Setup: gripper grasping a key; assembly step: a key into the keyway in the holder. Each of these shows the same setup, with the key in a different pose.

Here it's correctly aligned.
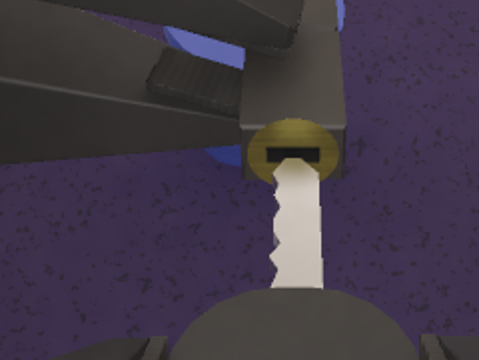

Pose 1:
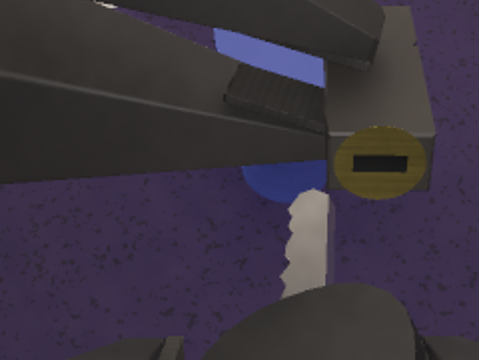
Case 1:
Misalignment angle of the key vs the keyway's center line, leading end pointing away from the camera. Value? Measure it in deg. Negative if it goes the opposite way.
7.2

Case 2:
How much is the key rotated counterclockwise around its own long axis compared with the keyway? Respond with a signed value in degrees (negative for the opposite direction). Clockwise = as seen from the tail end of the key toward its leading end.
25.4
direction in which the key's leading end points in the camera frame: [0.05, -0.46, 0.89]

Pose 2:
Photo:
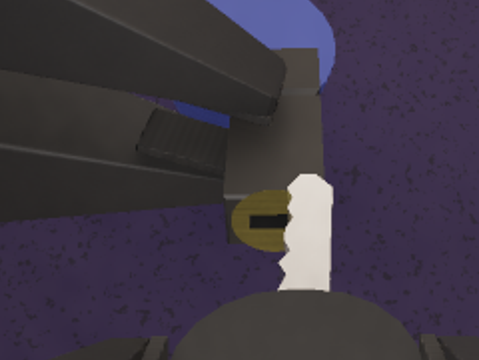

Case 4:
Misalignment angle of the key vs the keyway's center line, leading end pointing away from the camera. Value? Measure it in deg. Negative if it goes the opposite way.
5.5

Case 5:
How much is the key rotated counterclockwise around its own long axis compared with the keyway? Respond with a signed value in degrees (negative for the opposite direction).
3.2
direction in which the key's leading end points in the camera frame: [0.05, -0.54, 0.84]

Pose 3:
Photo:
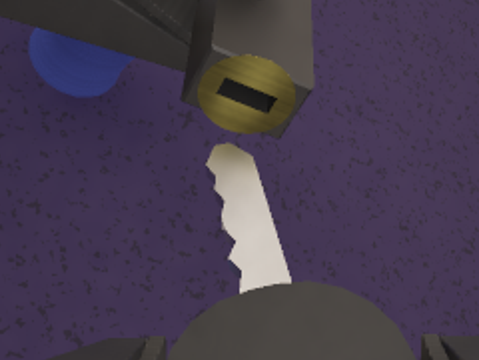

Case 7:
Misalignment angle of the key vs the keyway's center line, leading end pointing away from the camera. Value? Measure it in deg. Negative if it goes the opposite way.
-6.1

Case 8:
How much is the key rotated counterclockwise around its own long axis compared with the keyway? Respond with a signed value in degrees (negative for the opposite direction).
27.4
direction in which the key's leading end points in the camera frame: [-0.26, -0.69, 0.67]

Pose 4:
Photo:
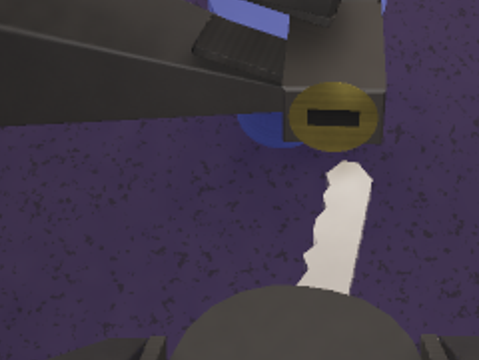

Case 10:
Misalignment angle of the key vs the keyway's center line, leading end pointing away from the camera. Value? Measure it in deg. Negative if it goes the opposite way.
0.3

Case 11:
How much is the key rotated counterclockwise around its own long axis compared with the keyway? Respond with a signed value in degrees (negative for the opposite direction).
0.5
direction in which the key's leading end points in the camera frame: [0.21, -0.60, 0.77]

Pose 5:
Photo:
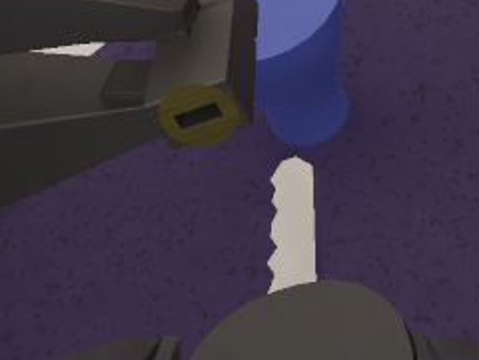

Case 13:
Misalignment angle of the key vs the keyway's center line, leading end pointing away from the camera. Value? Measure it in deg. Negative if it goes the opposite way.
-0.1

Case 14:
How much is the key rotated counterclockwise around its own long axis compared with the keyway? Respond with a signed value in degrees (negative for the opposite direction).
1.1
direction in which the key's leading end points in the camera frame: [-0.01, -0.62, 0.79]

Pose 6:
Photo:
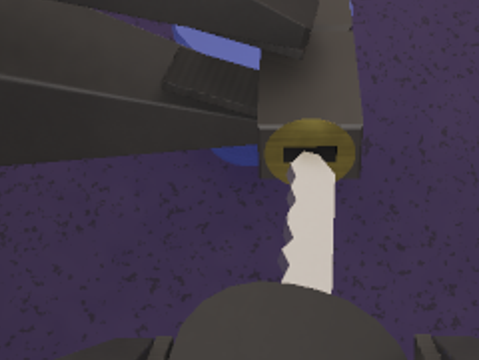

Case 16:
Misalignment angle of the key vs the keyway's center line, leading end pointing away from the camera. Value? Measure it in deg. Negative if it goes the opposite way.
-2.0

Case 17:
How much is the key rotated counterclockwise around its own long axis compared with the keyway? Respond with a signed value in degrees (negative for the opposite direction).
-15.9
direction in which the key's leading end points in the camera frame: [0.05, -0.65, 0.76]

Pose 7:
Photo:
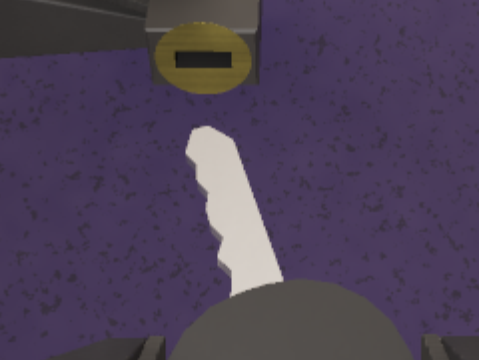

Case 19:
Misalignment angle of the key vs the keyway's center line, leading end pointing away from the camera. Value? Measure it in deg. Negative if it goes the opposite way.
-7.1

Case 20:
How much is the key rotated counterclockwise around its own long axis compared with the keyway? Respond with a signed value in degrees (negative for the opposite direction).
0.7
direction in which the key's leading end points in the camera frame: [-0.33, -0.78, 0.53]
